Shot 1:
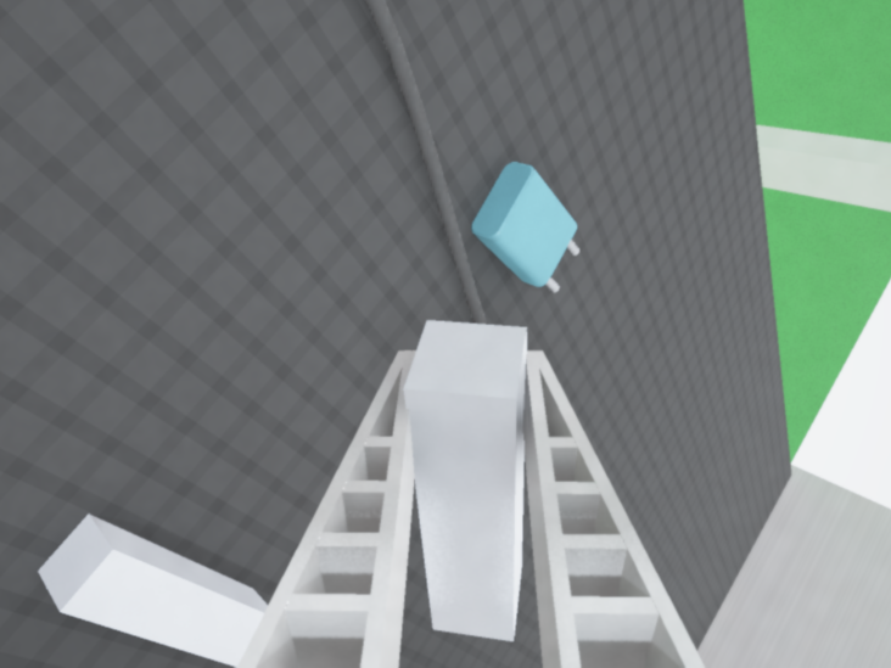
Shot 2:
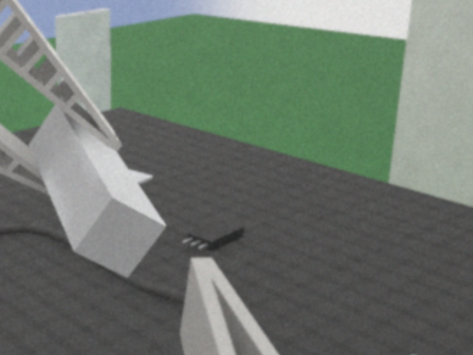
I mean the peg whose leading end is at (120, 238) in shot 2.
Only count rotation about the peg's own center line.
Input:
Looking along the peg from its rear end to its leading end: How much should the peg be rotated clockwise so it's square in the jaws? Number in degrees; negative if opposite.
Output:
-9
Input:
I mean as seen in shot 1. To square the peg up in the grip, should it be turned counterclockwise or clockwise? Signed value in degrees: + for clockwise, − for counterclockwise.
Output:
-9
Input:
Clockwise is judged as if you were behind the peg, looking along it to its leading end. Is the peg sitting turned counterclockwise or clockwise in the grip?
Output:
clockwise
